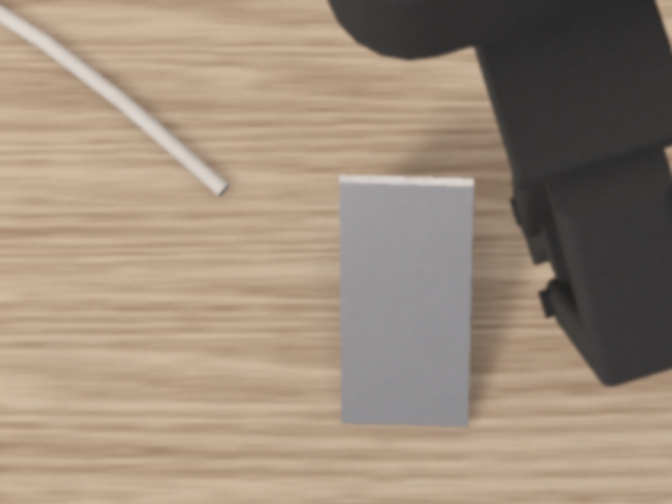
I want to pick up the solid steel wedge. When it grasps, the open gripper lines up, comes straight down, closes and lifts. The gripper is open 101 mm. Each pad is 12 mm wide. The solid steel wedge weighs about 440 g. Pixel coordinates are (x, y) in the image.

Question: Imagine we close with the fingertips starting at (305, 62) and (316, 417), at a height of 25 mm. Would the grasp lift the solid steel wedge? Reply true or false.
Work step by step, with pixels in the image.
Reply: Way in: clear.
Between the pads: nothing. They close 2 mm to the side of it.
Answer: false
